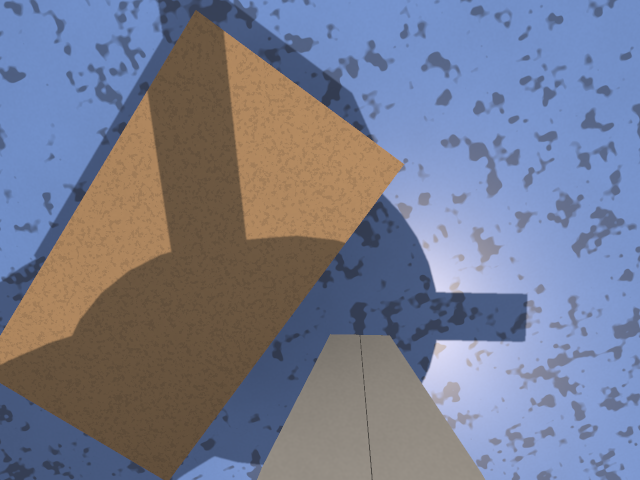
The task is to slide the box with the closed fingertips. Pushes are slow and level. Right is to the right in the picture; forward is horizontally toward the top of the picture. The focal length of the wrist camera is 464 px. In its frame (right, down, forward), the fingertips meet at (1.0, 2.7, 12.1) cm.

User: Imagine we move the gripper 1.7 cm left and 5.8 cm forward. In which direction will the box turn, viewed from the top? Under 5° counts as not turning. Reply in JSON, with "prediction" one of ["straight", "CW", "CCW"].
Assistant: {"prediction": "CCW"}

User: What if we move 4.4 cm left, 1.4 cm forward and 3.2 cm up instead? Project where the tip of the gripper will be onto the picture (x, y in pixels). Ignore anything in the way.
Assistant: (137, 349)

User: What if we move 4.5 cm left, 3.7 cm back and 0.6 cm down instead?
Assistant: (199, 452)
